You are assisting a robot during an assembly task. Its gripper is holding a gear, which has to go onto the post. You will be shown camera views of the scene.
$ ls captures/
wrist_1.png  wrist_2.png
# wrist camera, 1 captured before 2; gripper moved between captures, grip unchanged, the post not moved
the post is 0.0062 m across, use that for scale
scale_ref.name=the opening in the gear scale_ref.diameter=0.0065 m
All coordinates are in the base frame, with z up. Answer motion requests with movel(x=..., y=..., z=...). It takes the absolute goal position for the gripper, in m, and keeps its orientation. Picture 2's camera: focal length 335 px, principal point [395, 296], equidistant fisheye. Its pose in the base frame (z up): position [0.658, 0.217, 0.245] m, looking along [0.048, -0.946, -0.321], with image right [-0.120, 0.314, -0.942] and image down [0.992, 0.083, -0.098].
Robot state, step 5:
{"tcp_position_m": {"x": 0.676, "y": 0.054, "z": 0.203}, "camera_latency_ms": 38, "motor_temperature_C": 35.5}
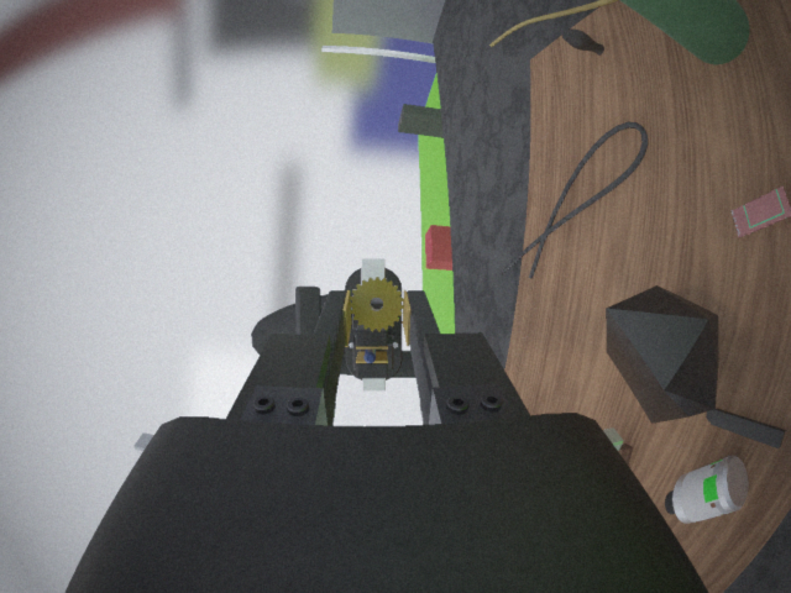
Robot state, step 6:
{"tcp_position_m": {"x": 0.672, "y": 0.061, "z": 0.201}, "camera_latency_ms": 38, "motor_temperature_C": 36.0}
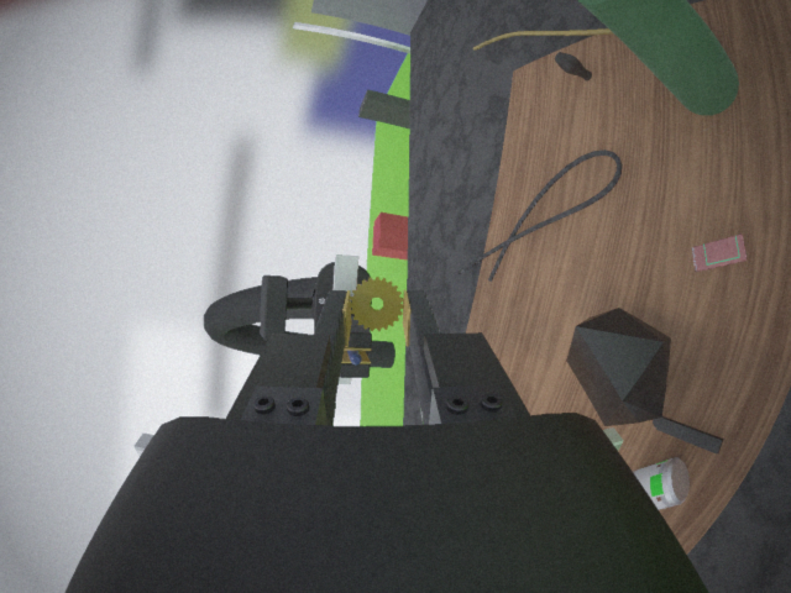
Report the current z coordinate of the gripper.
0.201
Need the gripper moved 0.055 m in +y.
movel(x=0.672, y=0.116, z=0.201)
